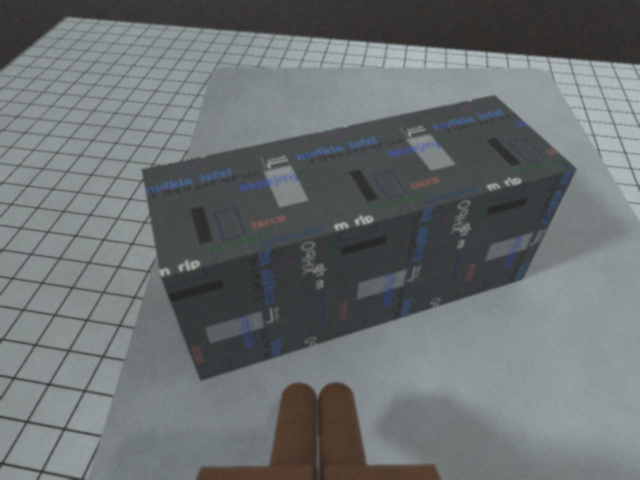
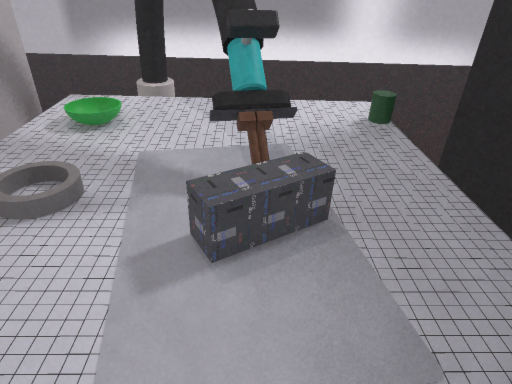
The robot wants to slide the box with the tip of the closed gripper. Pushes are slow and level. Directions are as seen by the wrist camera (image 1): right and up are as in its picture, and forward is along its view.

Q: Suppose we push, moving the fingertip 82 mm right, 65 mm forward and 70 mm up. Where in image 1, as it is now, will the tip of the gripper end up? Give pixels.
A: [505, 198]

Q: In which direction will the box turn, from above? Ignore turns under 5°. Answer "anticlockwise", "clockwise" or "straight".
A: anticlockwise
